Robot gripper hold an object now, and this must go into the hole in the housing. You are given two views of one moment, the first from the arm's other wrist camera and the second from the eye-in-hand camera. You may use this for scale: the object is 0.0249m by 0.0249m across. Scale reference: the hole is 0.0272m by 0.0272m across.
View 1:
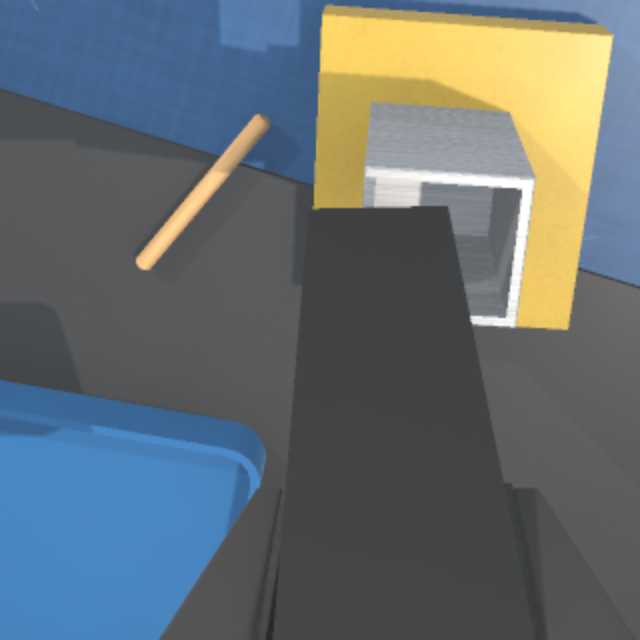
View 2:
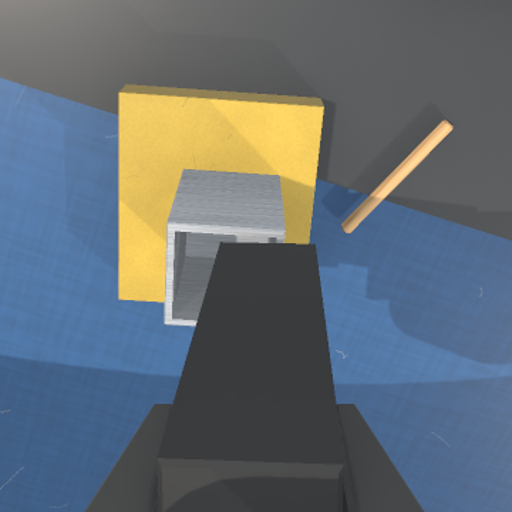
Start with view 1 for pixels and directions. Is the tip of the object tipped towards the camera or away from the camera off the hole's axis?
Towards
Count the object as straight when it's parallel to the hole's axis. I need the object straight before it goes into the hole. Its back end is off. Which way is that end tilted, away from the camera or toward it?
Away from the camera.
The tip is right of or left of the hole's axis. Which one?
Left
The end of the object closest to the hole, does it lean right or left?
It leans left.
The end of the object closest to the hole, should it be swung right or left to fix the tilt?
It should be swung right.
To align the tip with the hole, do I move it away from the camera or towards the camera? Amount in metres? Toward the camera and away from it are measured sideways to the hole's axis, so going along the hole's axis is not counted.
0.0001 m towards
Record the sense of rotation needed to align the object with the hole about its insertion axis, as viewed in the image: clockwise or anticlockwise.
clockwise
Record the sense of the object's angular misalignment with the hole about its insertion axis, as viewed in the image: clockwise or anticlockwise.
anticlockwise
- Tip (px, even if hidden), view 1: (378, 263)
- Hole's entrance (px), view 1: (442, 250)
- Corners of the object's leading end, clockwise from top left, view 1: (313, 210), (443, 207), (440, 313), (317, 316)
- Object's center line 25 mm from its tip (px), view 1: (383, 350)
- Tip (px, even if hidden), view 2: (267, 286)
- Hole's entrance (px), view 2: (223, 279)
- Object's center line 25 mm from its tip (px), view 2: (264, 331)
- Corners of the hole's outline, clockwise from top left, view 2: (174, 231), (276, 237), (268, 325), (171, 318)
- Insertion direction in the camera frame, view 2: [0.00, -0.33, 0.94]
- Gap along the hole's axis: 0.0045 m
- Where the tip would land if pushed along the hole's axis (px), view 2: (267, 277)
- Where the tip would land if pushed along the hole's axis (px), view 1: (379, 252)
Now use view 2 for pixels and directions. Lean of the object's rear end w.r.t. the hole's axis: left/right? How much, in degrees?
3° left
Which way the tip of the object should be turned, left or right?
It should be turned to the left.
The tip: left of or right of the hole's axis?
Right
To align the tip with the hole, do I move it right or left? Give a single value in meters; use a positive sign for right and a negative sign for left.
-0.0120
